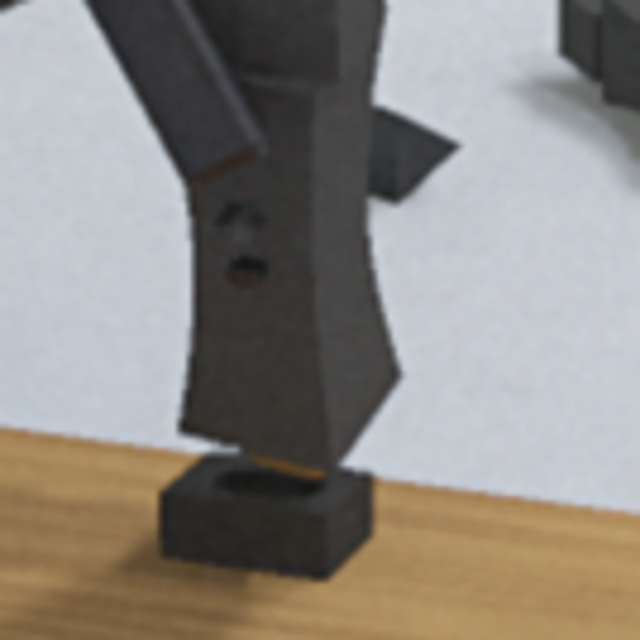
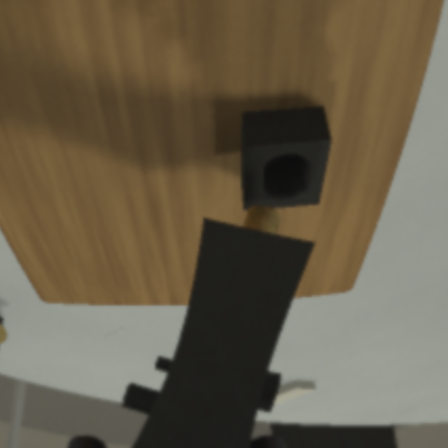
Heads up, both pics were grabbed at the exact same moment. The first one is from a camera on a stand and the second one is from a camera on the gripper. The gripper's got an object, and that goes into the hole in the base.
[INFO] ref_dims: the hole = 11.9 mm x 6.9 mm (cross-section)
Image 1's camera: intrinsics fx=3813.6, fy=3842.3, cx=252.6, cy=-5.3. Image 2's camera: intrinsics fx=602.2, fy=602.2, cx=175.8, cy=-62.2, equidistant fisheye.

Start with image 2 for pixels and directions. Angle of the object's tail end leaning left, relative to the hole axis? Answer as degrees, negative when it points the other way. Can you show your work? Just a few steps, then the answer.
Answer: Tip at (263, 219)
30 mm back along its center line: (211, 394)
If it were straight, that would be at (280, 395)
The difference has a component of 69.5 px left
At about 7.38 px/mm, that's 69.5 / 7.38 = 9.4 mm
Its tail end leans asin(9.4 / 30) = 18° that way, so its tip points right
=> +18
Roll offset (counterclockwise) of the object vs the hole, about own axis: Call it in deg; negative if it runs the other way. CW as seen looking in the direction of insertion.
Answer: -4
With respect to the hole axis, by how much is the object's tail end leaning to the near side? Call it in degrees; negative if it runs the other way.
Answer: -3
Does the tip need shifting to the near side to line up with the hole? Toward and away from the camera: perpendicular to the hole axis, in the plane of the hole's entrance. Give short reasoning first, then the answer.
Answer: Image 2: tip at (263, 219), hole at (285, 178)
Image 1: tip at (293, 454), hole at (266, 481)
Let g be the gap along the axis, d the offset away from image 2's camera, and s the offset to the right in image 2
s ≈ -4.4 mm
In image 2 it looks 6.2 mm out along the axis: 0.82 g + 0.57 d + 0.02 s = 6.2
In image 1 it looks 2.7 mm across the axis (right is positive): 0.96 d + 0.27 s = 2.7
Solving: g = 4.9 mm, d = 4.1 mm
=> yes
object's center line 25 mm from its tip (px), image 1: (281, 249)
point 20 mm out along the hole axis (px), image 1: (264, 292)
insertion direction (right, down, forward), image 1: [0.01, 0.97, 0.24]
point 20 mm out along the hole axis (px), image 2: (300, 288)
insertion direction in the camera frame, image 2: [0.00, -0.53, 0.85]
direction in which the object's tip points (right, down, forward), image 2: [0.30, -0.59, 0.75]
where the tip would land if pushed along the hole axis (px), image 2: (260, 195)
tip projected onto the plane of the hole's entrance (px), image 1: (294, 500)
